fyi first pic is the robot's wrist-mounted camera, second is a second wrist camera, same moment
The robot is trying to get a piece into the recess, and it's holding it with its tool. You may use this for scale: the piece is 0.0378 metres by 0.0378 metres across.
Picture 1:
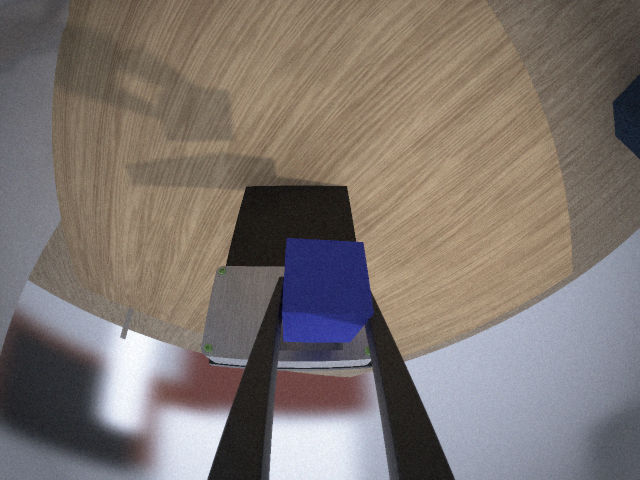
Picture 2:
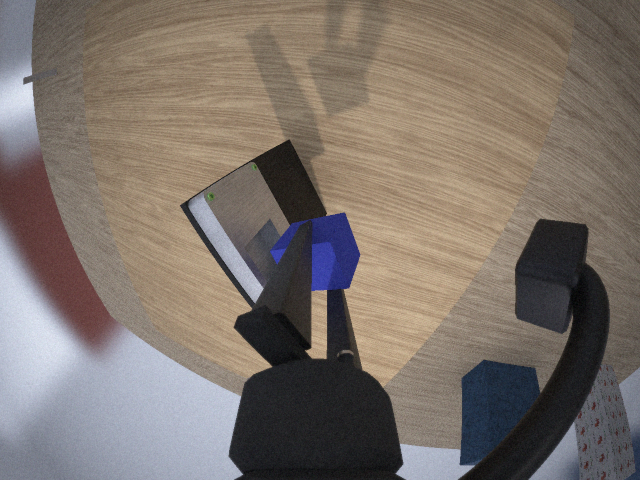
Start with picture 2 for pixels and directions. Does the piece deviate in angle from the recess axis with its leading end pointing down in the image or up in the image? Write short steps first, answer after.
Leading end at (291, 256)
30 mm back along its center line: (326, 252)
If it were straight, that would be at (326, 248)
The difference has a component of 3.8 px down in the image
At about 1.42 px/mm, that's 3.8 / 1.42 = 2.7 mm
Its rear end leans asin(2.7 / 30) = 5° that way, so its leading end points up in the image
So: Up
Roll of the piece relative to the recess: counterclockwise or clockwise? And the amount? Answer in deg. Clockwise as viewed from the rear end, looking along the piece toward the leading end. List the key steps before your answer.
Across its leading end, its midline runs from (281, 236) to (301, 275)
Matched to the recess, that would run from (281, 236) to (301, 275)
So it's rolled about 0°
So: 0°
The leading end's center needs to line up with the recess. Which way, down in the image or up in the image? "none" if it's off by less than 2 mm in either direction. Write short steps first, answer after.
Leading end at (291, 256), recess at (271, 254)
Gap along the axis ≈ 18.4 mm
Pushed straight in, it lands at (273, 261)
Its miss has a component of 7.2 px down in the image
Scale that way ≈ 1.25 px/mm
Offset = 7.2 / 1.25 = 5.8 mm
So: Up
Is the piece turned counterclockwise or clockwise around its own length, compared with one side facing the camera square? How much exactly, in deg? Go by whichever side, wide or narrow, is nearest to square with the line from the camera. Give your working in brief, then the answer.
Across its leading end, its midline runs from (281, 236) to (301, 275)
Square to the camera, that would run from (288, 232) to (295, 281)
So it's rolled about 32° counterclockwise
So: 32° counterclockwise
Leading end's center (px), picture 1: (316, 312)
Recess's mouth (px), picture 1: (308, 319)
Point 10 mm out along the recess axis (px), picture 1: (308, 313)
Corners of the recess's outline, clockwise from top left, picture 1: (277, 290), (338, 290), (343, 349), (273, 350)
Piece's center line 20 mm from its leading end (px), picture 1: (320, 298)
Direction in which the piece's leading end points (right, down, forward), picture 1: [-0.12, 0.61, 0.78]
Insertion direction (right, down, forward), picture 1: [-0.04, 0.65, 0.76]
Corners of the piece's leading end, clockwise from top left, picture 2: (291, 223), (309, 261), (292, 291), (269, 251)
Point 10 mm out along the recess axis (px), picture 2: (281, 251)
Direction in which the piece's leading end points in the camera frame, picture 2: [-0.88, 0.14, 0.46]
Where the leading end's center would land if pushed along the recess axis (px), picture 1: (315, 323)
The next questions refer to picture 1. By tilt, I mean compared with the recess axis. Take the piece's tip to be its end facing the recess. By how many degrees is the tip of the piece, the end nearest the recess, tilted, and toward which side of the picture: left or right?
5° to the left
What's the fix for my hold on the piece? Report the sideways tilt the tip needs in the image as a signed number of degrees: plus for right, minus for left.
5°
